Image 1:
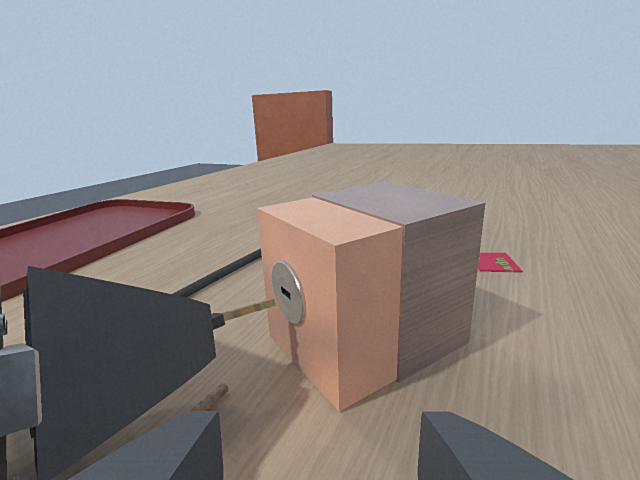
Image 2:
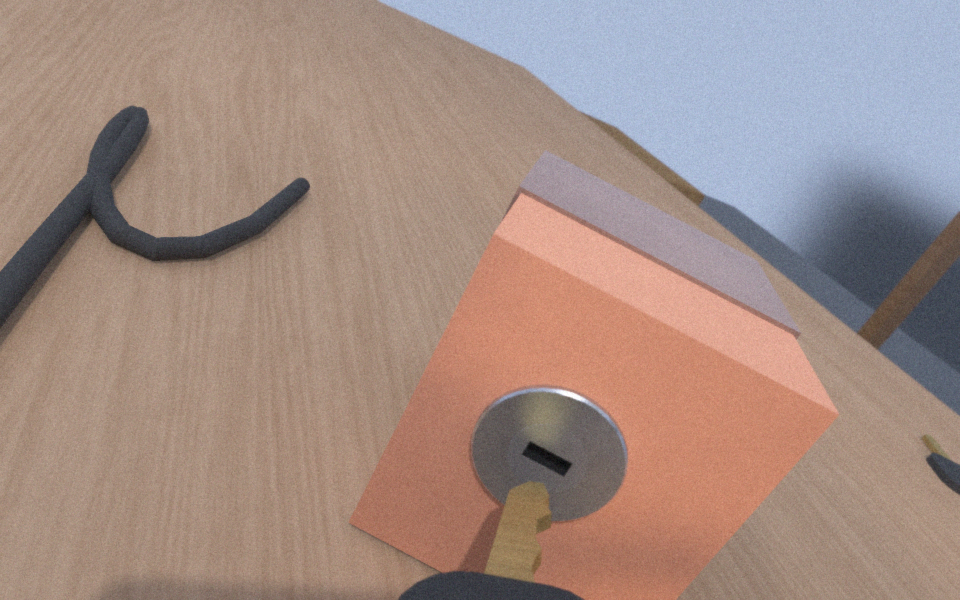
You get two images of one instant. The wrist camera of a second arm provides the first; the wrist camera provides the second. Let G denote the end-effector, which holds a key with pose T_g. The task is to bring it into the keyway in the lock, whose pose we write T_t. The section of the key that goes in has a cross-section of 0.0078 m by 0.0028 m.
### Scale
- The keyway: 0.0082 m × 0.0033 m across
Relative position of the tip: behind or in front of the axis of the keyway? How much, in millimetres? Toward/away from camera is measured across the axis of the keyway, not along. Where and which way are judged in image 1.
1.3 mm behind
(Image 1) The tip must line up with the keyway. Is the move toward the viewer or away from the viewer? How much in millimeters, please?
1.3 mm toward
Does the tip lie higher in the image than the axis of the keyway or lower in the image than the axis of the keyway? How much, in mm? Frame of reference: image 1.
2.1 mm lower
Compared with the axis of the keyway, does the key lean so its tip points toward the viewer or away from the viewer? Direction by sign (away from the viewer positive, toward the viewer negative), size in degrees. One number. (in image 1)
-1
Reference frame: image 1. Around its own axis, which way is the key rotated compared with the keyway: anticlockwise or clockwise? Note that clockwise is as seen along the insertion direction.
Anticlockwise
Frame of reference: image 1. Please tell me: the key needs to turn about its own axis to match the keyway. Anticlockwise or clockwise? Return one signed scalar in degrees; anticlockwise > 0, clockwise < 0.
-25
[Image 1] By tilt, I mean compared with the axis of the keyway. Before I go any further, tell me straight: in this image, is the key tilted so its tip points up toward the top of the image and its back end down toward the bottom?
No
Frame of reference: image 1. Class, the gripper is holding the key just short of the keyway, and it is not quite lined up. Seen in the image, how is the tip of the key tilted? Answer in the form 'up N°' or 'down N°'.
down 2°
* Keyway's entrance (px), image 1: [285, 292]
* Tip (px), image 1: [274, 302]
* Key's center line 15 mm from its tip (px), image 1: [238, 312]
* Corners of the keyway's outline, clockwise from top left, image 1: [280, 285], [290, 293], [290, 300], [281, 292]
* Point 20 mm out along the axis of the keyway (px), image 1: [240, 307]
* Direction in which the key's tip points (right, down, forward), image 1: [0.86, -0.19, 0.47]
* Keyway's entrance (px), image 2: [547, 458]
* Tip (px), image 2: [536, 489]
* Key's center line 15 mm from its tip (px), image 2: [520, 552]
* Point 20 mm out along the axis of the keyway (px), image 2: [531, 541]
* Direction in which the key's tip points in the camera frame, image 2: [0.23, -0.33, 0.92]
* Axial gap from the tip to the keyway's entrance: 5.6 mm
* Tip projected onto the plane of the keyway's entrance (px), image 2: [540, 468]
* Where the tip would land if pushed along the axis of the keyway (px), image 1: [286, 297]
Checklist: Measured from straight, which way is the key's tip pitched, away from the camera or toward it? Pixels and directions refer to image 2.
The tip is pitched 2° away from the camera.
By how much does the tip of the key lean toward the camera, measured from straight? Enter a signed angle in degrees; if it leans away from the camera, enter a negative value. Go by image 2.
-2°
